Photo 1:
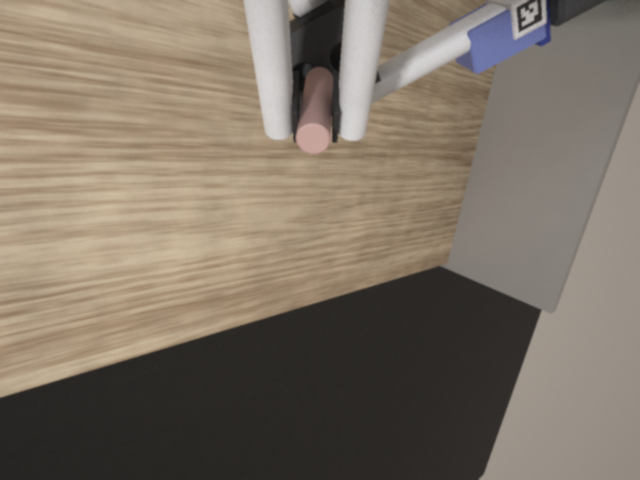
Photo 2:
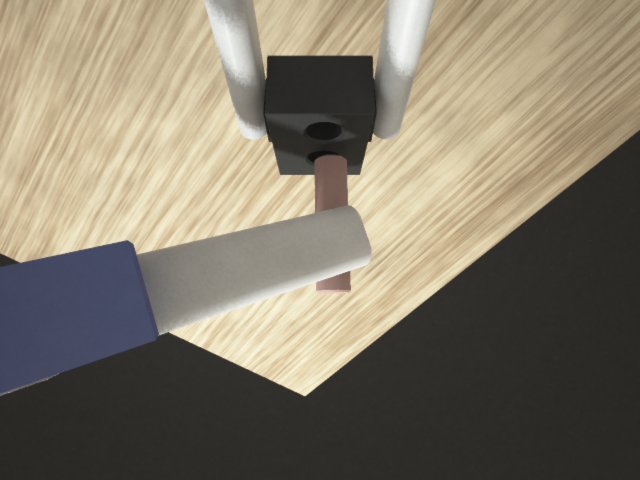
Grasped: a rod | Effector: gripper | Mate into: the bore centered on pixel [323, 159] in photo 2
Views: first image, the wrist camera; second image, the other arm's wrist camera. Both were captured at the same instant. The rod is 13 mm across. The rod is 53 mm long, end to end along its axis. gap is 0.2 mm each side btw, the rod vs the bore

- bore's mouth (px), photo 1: [304, 78]
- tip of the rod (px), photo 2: [330, 160]
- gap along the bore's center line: 4 mm
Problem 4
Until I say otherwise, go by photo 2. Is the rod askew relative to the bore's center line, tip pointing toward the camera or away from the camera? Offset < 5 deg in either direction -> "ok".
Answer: ok
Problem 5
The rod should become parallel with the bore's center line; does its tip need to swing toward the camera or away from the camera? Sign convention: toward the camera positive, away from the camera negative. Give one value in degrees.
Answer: -4
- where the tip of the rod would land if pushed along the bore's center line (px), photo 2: [330, 151]
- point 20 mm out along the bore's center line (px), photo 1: [303, 95]
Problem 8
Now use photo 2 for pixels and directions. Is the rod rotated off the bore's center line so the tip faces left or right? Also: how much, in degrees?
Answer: 1 deg left
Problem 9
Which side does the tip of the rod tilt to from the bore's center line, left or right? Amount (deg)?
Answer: 1 deg left
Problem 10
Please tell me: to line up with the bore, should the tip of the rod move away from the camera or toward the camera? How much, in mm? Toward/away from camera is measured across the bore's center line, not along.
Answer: 7 mm away
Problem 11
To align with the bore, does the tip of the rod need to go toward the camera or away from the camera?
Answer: away
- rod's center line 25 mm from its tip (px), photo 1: [316, 105]
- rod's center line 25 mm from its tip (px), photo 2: [331, 220]
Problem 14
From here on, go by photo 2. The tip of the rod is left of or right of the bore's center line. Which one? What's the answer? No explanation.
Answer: right
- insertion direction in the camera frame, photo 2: [0.00, -0.97, 0.25]
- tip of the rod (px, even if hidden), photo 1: [319, 80]
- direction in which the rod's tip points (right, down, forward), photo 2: [-0.02, -0.98, 0.19]
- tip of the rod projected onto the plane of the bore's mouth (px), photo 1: [319, 77]
